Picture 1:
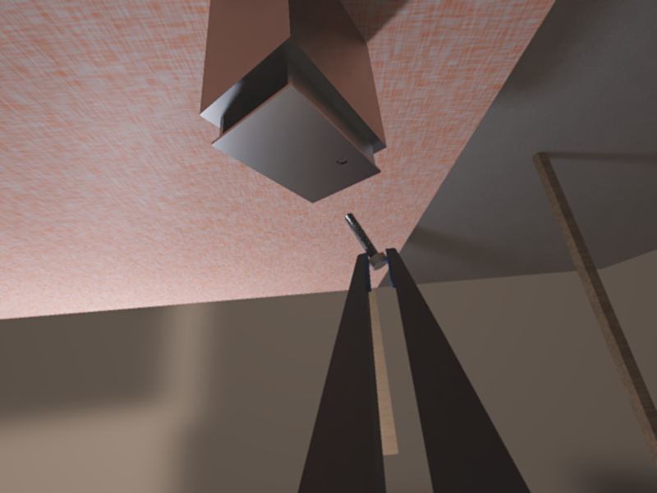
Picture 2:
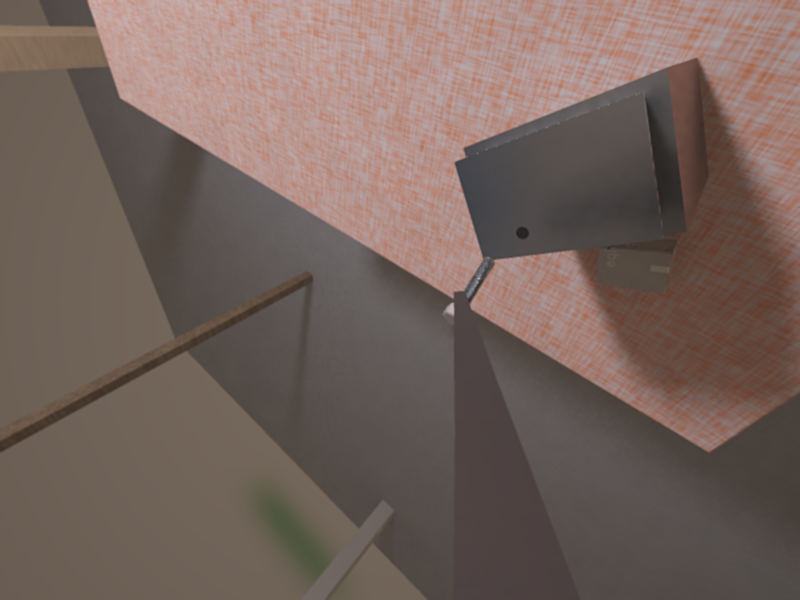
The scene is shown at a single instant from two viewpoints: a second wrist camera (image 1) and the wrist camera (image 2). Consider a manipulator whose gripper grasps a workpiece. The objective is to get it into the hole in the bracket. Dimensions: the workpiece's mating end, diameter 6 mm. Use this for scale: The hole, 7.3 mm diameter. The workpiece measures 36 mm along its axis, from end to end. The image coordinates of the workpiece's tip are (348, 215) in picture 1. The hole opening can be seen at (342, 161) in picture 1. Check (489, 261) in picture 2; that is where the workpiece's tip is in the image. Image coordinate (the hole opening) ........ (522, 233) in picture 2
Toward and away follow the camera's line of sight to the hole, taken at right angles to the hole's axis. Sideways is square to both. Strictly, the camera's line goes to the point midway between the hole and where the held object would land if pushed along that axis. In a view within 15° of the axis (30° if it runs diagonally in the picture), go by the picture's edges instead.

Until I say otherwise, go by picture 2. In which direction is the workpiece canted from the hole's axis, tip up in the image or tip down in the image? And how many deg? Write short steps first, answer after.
Tip at (489, 261)
30 mm back along its center line: (459, 309)
If it were straight, that would be at (456, 288)
The difference has a component of 18.0 px down in the image
At about 2.29 px/mm, that's 18.0 / 2.29 = 7.9 mm
Its rear end leans asin(7.9 / 30) = 15° that way, so its tip points up in the image
Answer: 15° up

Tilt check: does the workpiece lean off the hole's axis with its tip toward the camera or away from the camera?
Toward

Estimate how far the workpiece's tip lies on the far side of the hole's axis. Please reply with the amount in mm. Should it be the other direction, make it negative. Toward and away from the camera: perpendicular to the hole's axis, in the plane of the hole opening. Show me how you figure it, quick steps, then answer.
Picture 2: tip at (489, 261), hole at (522, 233)
Picture 1: tip at (348, 215), hole at (342, 161)
Let g be the gap along the axis, d the offset away from picture 2's camera, and s the offset downward in picture 2
s ≈ 0.5 mm
In picture 2 it looks 19.5 mm out along the axis: 0.5 g + 0.86 d = 19.5
In picture 1 it looks 31.5 mm out along the axis: 0.8 g + 0.32 d - 0.5 s = 31.5
Solving: g = 39.9 mm, d = -0.5 mm
Answer: -0.5

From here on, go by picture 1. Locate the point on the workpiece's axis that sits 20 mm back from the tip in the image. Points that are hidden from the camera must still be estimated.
(365, 242)

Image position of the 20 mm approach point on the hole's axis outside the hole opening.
(345, 187)

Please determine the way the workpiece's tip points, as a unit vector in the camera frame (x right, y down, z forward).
[-0.46, -0.78, 0.42]

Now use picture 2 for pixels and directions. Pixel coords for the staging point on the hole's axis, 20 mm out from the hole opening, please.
(506, 246)

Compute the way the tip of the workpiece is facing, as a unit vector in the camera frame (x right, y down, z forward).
[0.54, -0.75, 0.38]

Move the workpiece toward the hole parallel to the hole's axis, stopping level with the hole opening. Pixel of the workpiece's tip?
(523, 233)

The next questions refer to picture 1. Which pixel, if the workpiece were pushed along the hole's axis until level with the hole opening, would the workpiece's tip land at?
(341, 160)
